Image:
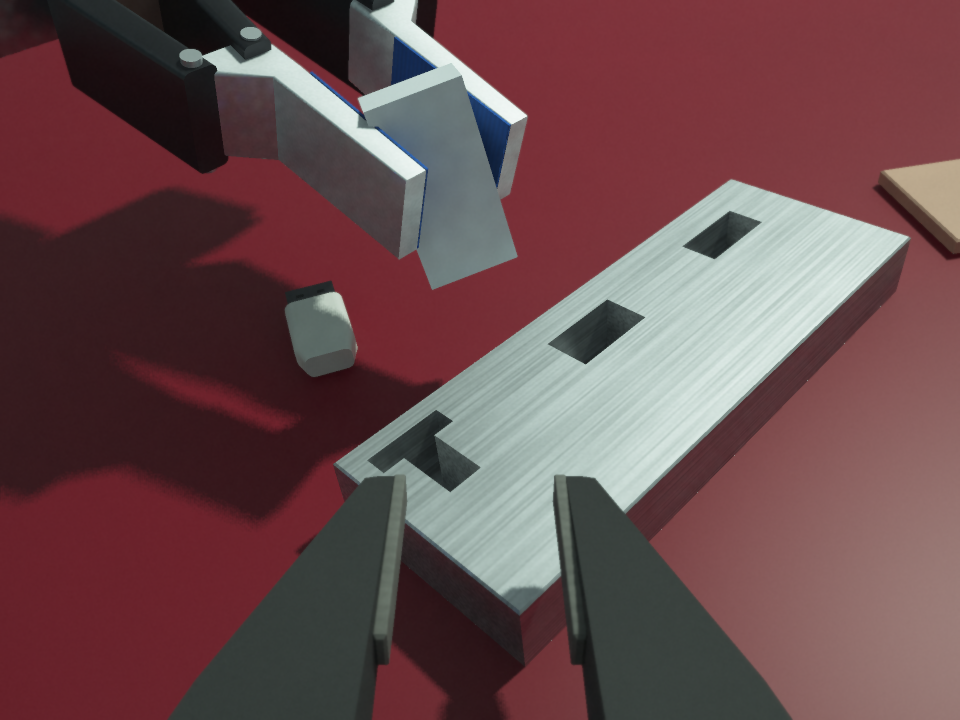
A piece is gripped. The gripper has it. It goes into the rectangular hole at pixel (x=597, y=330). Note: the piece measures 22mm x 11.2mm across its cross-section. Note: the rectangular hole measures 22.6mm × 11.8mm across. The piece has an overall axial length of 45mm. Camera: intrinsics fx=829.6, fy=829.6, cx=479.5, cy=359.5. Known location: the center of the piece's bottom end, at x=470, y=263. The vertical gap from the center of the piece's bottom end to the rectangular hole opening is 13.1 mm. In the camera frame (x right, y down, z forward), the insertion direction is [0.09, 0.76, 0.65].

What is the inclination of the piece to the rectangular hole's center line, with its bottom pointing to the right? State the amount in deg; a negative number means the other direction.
11
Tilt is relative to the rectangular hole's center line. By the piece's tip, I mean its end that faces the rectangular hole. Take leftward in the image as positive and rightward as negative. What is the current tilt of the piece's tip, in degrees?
-11°
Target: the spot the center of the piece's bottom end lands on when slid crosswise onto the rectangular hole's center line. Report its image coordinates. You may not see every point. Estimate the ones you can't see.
x=596, y=286
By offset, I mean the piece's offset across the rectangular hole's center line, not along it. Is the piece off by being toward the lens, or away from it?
Away from the lens, 13 mm.
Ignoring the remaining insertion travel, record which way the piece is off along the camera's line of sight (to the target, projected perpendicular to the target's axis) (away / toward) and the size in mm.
Away, 13 mm
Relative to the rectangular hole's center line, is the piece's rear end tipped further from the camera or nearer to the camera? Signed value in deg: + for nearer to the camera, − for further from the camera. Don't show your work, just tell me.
-4
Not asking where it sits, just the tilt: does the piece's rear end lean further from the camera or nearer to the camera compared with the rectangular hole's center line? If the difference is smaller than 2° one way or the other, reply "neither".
further
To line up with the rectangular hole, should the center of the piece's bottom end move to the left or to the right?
right
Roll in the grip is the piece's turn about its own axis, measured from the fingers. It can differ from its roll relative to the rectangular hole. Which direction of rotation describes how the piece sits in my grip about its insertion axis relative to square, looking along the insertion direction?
Clockwise
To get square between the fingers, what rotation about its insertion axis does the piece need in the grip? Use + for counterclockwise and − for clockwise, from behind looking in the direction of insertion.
31°
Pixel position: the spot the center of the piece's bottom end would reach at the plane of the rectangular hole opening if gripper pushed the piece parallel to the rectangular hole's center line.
x=475, y=306
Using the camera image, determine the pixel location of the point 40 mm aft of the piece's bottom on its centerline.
x=416, y=109
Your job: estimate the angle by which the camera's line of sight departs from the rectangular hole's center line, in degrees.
51°
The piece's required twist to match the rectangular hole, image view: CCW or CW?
CCW
